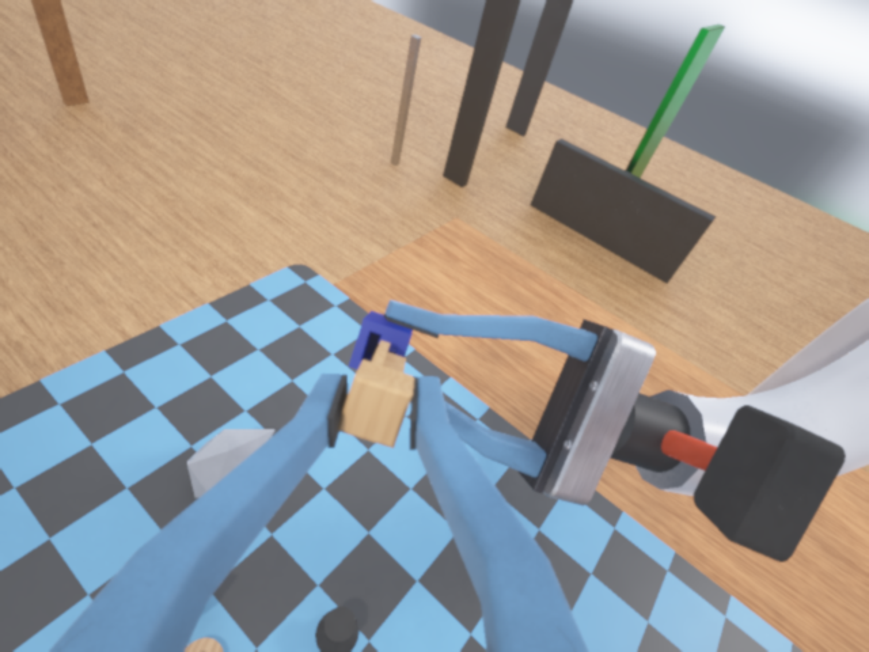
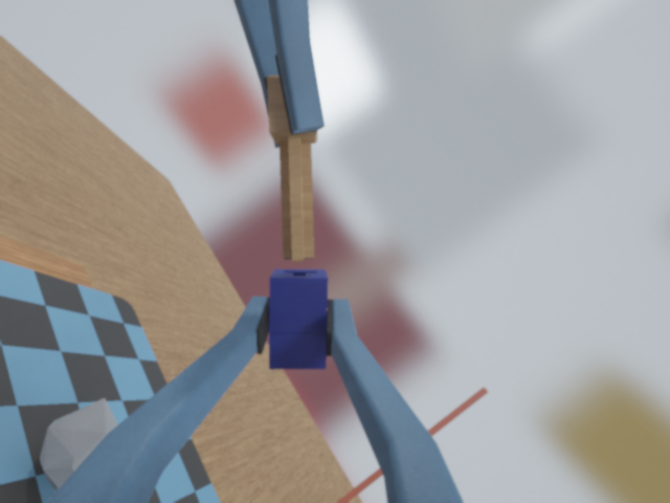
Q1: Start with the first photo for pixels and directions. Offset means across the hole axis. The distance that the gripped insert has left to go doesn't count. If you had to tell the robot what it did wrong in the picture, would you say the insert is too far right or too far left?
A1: I'd say it's too far right.
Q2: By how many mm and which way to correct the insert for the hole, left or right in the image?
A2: 5 mm left
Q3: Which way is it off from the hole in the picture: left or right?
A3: Right
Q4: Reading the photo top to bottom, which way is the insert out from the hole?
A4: Toward the bottom
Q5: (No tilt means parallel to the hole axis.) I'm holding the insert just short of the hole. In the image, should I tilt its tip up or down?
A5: Down
